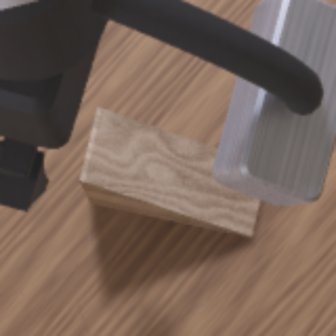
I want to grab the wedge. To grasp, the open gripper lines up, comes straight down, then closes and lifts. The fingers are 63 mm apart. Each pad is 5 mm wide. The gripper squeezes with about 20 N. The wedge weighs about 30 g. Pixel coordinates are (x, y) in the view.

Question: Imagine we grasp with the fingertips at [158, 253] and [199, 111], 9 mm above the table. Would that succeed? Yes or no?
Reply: Yes
